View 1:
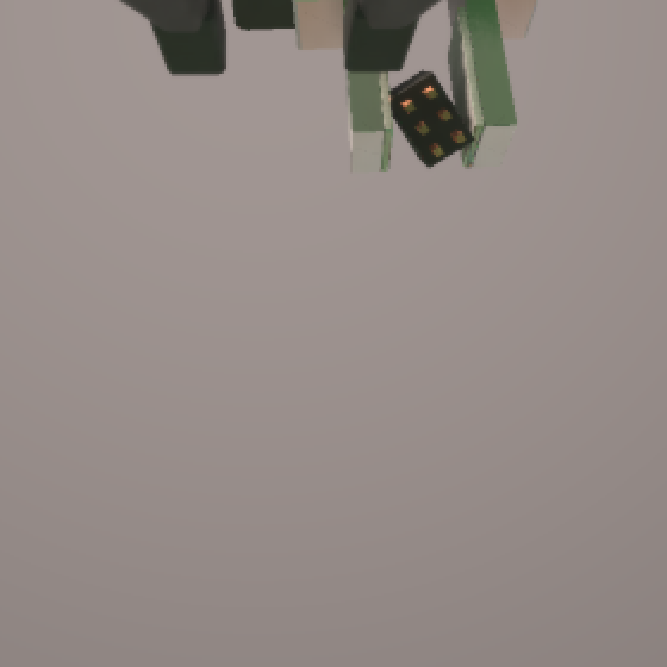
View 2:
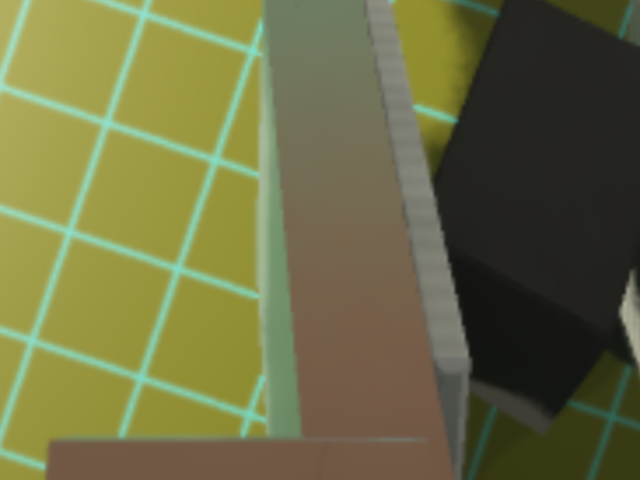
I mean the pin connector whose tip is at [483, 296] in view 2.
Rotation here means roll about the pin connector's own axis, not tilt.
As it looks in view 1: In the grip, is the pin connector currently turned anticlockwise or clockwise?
anticlockwise
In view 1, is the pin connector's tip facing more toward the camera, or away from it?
toward
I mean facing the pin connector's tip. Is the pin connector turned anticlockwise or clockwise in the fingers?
anticlockwise
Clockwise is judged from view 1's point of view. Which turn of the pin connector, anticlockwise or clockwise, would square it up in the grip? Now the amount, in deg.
clockwise, 29 deg
